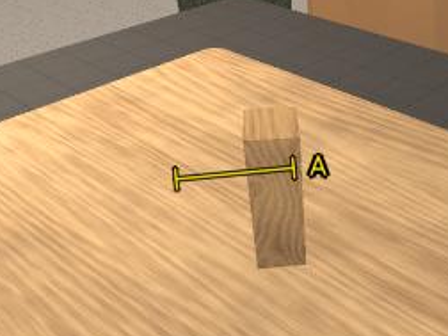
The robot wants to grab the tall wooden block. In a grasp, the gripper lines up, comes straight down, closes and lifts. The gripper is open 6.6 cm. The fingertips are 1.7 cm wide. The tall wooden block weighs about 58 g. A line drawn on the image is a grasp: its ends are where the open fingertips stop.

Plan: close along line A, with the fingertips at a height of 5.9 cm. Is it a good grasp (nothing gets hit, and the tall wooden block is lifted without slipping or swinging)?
No
